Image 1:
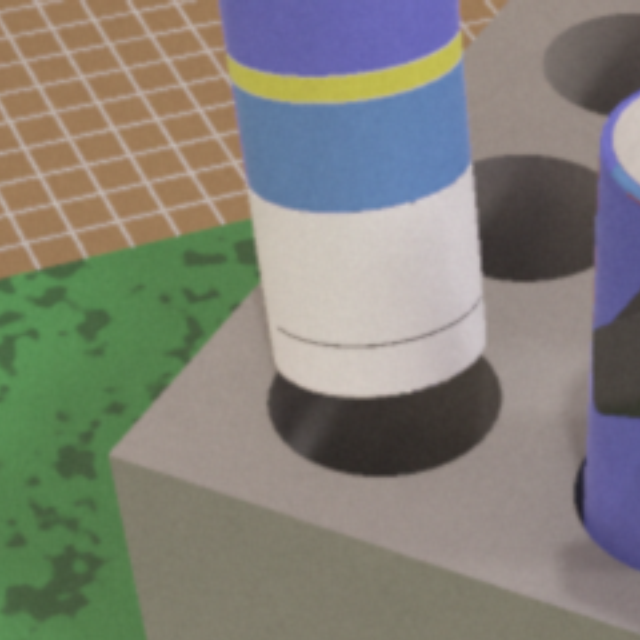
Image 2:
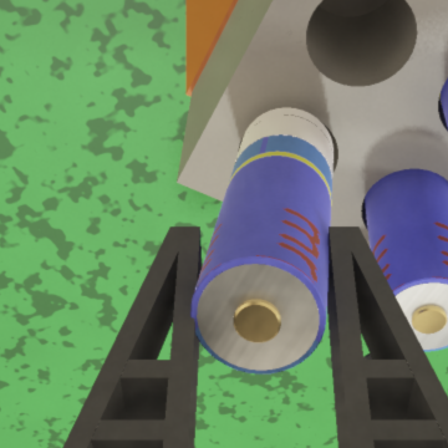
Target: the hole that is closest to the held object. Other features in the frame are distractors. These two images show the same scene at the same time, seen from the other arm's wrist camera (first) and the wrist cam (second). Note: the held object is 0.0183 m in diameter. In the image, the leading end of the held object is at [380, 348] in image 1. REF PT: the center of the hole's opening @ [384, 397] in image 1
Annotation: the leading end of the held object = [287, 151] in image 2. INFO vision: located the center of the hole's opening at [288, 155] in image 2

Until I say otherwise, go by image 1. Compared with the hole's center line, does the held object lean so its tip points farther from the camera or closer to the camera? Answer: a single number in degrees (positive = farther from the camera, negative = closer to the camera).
-12

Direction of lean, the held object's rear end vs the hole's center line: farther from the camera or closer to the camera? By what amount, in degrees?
Farther, 12°

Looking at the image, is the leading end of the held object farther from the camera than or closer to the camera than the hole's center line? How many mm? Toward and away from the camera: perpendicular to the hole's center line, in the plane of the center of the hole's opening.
Farther, 2.8 mm

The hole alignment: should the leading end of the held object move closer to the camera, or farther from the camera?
Closer

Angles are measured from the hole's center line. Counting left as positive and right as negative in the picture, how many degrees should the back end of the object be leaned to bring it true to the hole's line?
-3°
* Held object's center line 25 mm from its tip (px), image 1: [345, 60]
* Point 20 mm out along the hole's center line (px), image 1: [372, 201]
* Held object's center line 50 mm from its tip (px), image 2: [266, 267]
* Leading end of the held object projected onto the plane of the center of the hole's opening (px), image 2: [287, 143]
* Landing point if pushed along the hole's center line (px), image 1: [382, 375]

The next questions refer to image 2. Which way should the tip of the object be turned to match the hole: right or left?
Left
